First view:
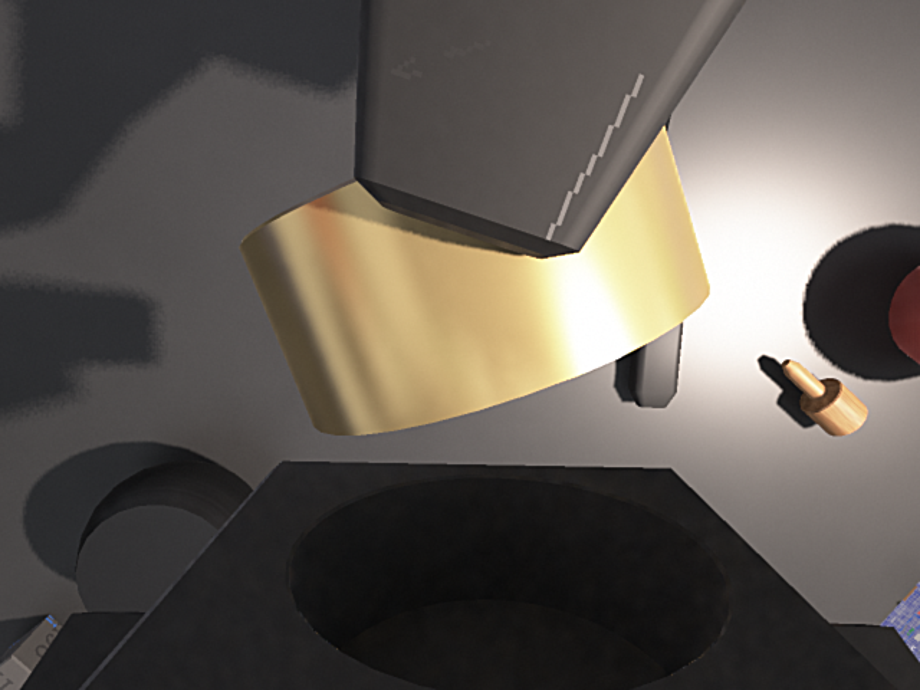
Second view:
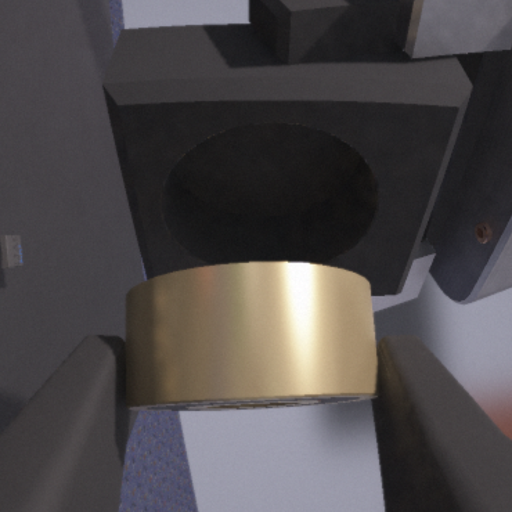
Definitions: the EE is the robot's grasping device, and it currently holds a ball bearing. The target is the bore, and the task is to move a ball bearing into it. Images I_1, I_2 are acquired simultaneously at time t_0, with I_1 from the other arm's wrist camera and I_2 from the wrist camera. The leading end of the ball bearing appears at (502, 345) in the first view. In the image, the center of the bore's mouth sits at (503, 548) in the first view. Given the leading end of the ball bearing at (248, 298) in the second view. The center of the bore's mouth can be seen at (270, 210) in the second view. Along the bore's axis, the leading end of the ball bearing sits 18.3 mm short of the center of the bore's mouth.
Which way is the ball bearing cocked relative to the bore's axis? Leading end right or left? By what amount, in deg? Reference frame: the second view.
left, 1°
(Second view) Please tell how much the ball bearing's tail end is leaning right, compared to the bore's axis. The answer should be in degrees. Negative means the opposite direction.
1
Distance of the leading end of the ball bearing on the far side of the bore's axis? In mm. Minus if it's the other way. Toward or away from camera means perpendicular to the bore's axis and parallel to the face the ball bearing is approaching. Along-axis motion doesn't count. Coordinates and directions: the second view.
0.2
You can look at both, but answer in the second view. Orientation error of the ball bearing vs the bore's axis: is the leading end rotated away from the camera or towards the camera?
towards
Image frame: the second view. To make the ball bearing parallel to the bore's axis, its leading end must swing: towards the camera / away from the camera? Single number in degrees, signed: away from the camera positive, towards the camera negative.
21
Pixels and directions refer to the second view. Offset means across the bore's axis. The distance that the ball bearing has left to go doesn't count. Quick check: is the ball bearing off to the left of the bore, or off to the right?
It's off to the left.
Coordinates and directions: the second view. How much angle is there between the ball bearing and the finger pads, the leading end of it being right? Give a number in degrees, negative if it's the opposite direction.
-3
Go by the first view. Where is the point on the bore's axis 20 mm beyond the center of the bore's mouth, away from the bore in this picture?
(511, 333)
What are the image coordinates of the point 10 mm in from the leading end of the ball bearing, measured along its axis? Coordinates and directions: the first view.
(467, 244)
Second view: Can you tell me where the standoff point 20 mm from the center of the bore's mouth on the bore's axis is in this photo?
(276, 305)
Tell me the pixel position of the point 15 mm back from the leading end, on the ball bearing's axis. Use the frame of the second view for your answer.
(252, 395)
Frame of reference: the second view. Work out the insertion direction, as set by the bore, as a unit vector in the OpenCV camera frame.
[-0.02, -0.81, 0.58]
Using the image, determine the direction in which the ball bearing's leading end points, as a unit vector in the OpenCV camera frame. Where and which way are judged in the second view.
[-0.05, -0.97, 0.25]
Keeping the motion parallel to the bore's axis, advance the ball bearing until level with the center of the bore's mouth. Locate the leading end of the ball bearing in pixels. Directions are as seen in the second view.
(246, 212)
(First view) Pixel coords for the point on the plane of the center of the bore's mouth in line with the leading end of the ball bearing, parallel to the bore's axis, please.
(497, 528)
